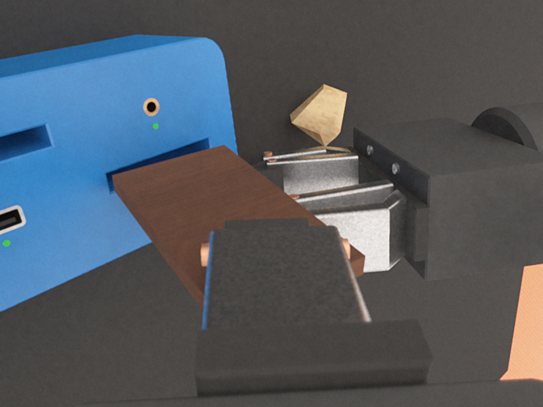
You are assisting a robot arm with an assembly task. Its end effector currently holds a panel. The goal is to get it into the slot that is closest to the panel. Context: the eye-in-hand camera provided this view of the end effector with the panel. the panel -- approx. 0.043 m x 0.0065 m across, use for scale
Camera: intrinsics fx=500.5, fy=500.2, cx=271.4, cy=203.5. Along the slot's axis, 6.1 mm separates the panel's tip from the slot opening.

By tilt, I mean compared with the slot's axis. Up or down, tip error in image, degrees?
Up 13.6°

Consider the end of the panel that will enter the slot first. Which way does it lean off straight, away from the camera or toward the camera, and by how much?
Away from the camera, 1.7°

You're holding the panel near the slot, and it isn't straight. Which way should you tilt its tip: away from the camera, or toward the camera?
toward
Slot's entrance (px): (163,163)
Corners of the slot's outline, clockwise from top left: (106,173), (209,138), (211,154), (111,192)
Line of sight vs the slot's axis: 32.8°
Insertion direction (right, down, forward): [-0.67, -0.26, 0.70]
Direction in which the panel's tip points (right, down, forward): [-0.55, -0.46, 0.70]
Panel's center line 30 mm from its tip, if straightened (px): (221,186)
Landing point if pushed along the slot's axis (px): (163,163)
